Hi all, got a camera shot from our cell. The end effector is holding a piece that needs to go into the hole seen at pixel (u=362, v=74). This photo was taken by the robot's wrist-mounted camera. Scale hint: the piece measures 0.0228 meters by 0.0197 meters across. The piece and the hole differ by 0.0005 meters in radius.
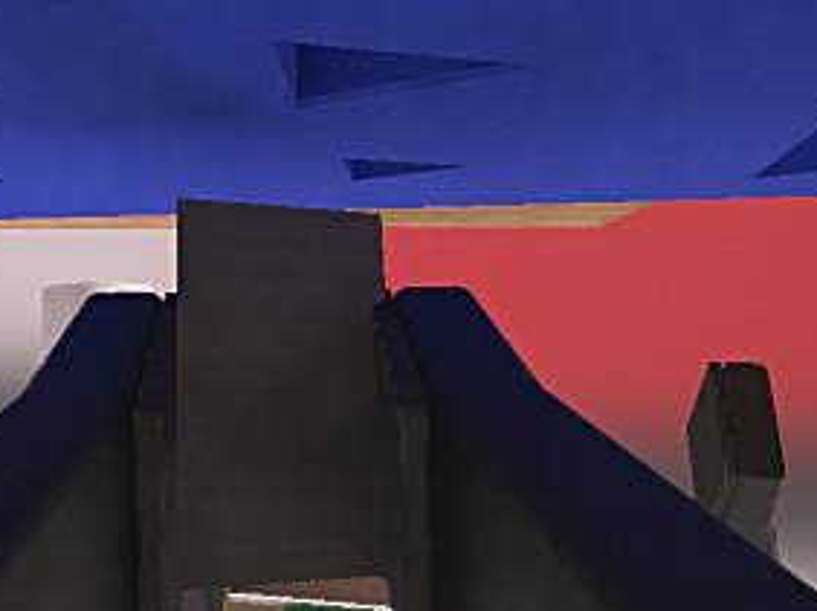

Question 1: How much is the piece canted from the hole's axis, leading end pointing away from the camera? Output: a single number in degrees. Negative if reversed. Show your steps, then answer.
If it were straight, the piece would be seen about 82° from end-on
It's seen about 81° from end-on
Its back end leans 82 - 81 = 1° toward the camera, so its leading end points away from the camera
Final answer: 1
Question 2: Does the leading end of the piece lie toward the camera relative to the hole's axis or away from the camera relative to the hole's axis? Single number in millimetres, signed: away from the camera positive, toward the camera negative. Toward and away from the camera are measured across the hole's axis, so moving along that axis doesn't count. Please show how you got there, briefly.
Leading end at (250,215), hole at (362,74)
Gap along the axis ≈ 9.5 mm
Pushed straight in, it lands at (249,122)
Its miss has a component of 46.2 px away from the camera
Scale that way ≈ 2.28 px/mm
Offset = 46.2 / 2.28 = 20.3 mm
Final answer: 20.3
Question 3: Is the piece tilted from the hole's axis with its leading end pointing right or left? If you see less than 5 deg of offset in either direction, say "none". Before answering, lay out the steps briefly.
Leading end at (250,215)
30 mm back along its center line: (256,545)
If it were straight, that would be at (254,545)
The difference has a component of 2.4 px right
At about 10.82 px/mm, that's 2.4 / 10.82 = 0.2 mm
Its back end leans asin(0.2 / 30) = 0° that way
Final answer: none
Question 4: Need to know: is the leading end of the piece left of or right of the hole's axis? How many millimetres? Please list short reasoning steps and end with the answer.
Leading end at (250,215), hole at (362,74)
Gap along the axis ≈ 9.5 mm
Pushed straight in, it lands at (249,122)
Its miss has a component of 113.7 px left
Scale that way ≈ 10.45 px/mm
Offset = 113.7 / 10.45 = 10.9 mm
Final answer: left, 10.9 mm
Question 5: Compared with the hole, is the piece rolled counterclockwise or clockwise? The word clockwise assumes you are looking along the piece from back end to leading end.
clockwise
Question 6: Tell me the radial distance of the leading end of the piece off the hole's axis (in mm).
23.0 mm
